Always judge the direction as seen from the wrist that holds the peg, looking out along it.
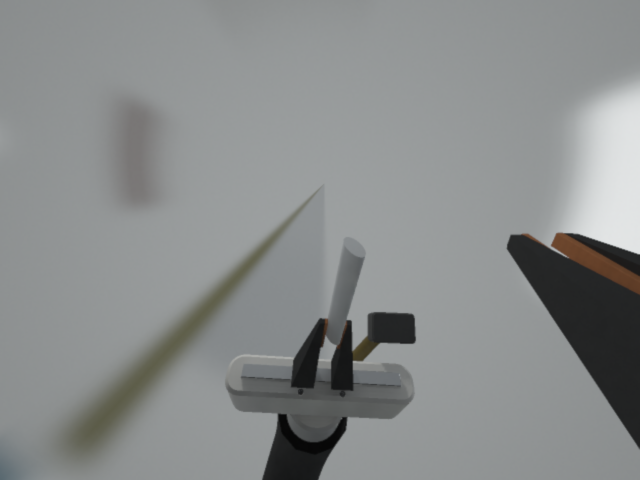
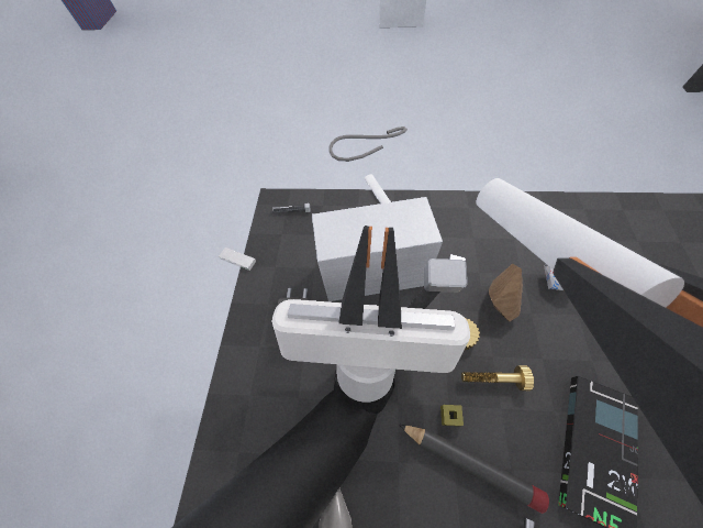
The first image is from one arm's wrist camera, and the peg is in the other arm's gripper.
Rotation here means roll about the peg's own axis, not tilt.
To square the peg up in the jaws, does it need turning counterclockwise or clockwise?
Counterclockwise
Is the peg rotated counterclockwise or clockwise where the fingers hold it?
Clockwise
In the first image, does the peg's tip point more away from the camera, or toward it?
Toward
